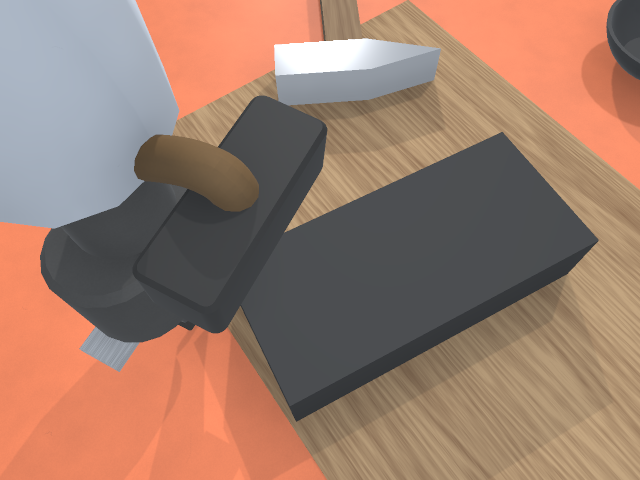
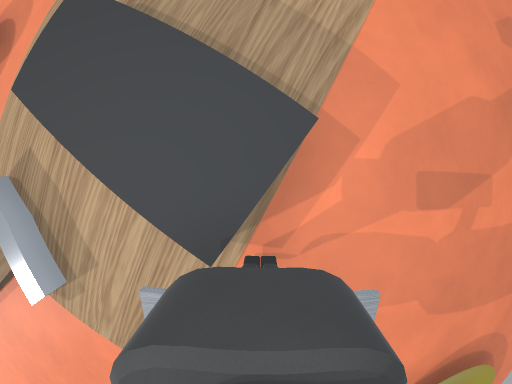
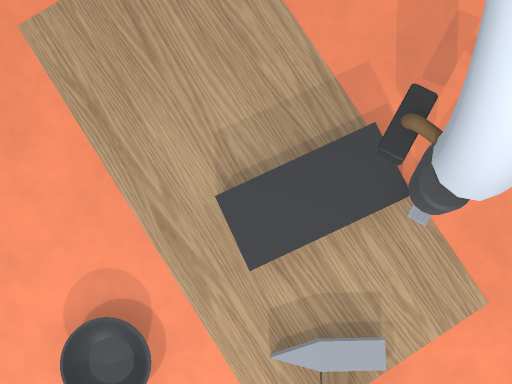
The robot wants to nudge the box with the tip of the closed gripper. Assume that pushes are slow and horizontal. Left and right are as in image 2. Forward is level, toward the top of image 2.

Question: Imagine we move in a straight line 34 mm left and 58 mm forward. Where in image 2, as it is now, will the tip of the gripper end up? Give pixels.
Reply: (206, 173)

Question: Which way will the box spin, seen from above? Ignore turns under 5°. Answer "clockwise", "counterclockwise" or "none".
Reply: none
